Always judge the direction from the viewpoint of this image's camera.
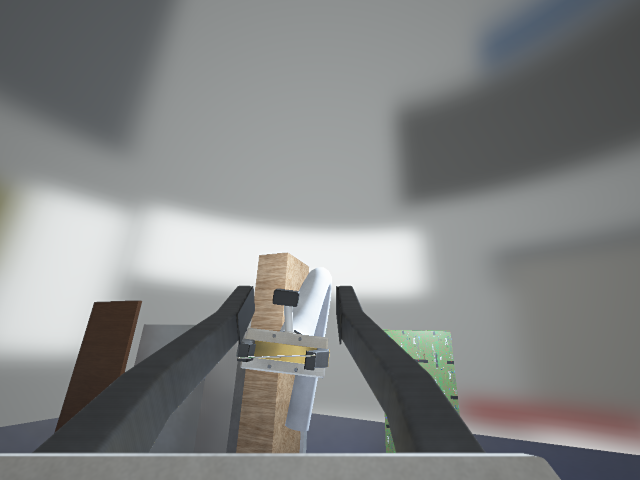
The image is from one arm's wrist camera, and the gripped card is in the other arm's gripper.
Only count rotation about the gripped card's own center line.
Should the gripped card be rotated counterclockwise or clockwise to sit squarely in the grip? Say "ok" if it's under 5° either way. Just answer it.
Clockwise
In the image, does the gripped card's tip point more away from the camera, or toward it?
Toward
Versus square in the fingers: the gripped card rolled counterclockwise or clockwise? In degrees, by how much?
8° counterclockwise
